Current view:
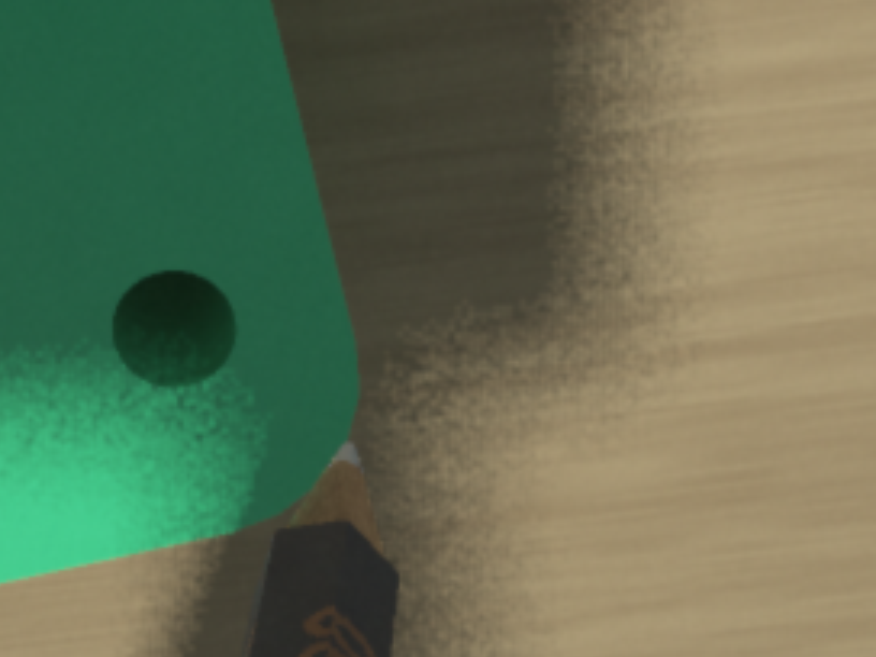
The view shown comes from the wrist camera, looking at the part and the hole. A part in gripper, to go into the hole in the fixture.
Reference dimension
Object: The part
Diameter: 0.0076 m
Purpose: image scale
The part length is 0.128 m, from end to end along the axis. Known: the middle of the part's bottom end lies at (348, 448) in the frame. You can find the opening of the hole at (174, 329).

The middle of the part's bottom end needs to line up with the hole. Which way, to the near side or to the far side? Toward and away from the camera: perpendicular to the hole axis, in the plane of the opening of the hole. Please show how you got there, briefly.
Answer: Leading end at (348, 448), hole at (174, 329)
Gap along the axis ≈ 38.5 mm
Pushed straight in, it lands at (276, 222)
Its miss has a component of 81.0 px to the near side
Scale that way ≈ 13.84 px/mm
Offset = 81.0 / 13.84 = 5.9 mm
Answer: Far side
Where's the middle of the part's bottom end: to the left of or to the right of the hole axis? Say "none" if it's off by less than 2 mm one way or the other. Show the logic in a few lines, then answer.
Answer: Leading end at (348, 448), hole at (174, 329)
Gap along the axis ≈ 38.5 mm
Pushed straight in, it lands at (276, 222)
Its miss has a component of 125.8 px right
Scale that way ≈ 14.54 px/mm
Offset = 125.8 / 14.54 = 8.7 mm
Answer: Right
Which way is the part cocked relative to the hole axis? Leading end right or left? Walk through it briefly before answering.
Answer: Leading end at (348, 448)
20 mm back along its center line: (323, 605)
If it were straight, that would be at (400, 609)
The difference has a component of 73.5 px left
At about 19.95 px/mm, that's 73.5 / 19.95 = 3.7 mm
Its back end leans asin(3.7 / 20) = 11° that way, so its leading end points right
Answer: Right
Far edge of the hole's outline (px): (188, 386)
